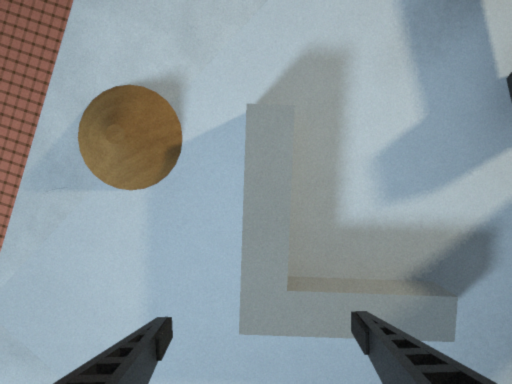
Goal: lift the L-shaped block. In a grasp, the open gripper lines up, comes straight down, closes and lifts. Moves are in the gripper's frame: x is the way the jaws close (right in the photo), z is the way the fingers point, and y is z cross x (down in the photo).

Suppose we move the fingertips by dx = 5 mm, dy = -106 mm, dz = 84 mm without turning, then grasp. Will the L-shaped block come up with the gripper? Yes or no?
No

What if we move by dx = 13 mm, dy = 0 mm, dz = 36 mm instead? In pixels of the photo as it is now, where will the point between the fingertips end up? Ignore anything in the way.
(285, 291)

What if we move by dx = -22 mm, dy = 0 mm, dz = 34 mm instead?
(217, 295)

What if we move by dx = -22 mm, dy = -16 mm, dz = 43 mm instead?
(217, 259)

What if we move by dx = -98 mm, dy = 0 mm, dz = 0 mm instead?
(20, 331)

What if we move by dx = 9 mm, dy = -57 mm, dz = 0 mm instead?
(279, 182)

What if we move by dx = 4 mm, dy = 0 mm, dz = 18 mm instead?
(269, 306)
